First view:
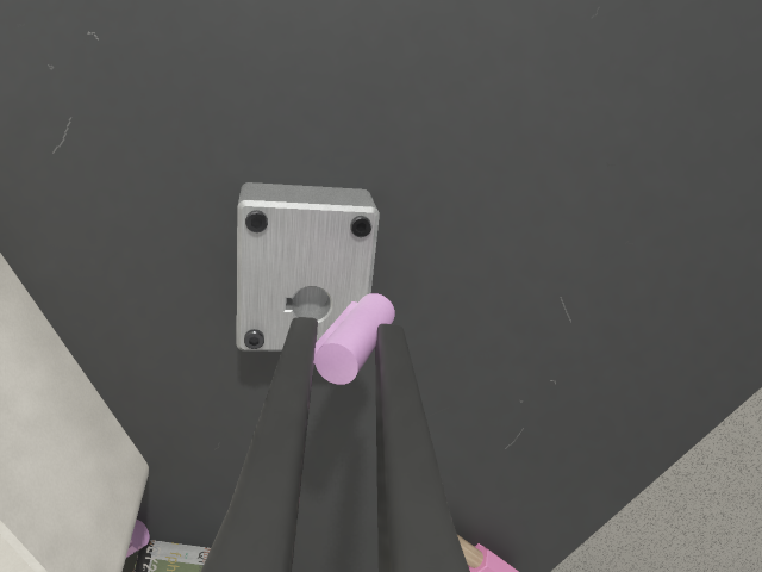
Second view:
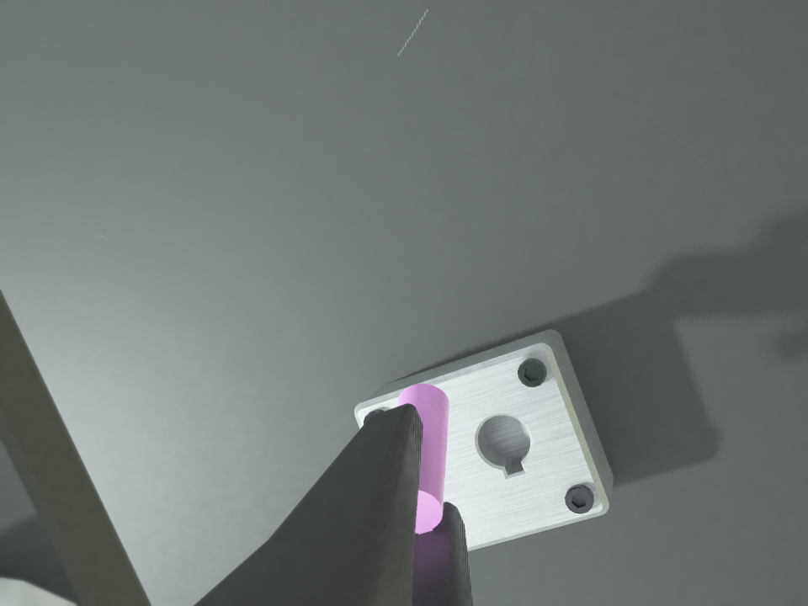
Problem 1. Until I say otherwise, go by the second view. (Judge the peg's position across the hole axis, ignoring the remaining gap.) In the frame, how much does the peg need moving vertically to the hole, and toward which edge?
12.4 mm, toward the bottom edge
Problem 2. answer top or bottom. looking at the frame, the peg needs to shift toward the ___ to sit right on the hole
bottom
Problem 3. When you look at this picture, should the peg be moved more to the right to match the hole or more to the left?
right
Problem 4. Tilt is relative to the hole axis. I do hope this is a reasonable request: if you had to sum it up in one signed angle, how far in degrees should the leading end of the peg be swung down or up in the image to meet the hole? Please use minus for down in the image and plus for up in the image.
-24°
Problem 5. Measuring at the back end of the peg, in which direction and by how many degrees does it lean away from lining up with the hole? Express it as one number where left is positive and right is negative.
-9°
